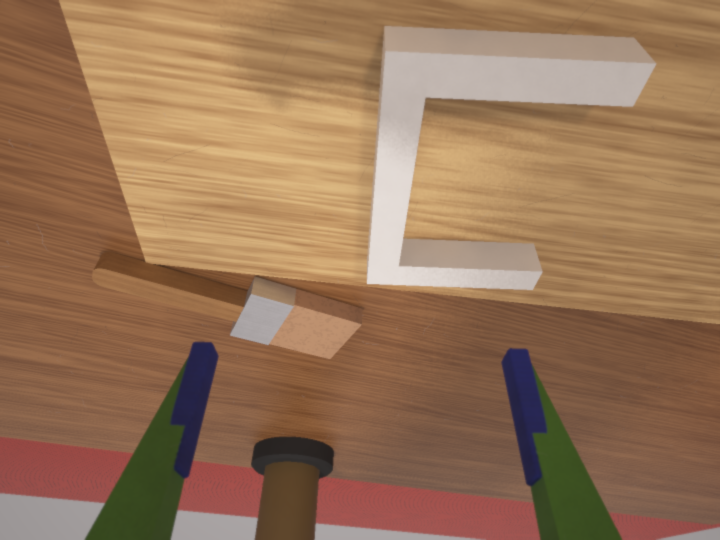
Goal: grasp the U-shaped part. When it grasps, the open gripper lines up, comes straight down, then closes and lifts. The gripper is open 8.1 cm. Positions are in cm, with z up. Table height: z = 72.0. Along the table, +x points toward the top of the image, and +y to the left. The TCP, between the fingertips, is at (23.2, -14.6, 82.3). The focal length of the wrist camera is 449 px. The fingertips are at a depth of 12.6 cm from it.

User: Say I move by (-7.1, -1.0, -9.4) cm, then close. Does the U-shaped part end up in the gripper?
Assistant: No.

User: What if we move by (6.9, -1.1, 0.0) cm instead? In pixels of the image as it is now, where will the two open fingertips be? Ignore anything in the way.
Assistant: (178, 135) and (674, 145)

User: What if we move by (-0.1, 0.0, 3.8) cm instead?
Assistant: (180, 497) and (534, 505)
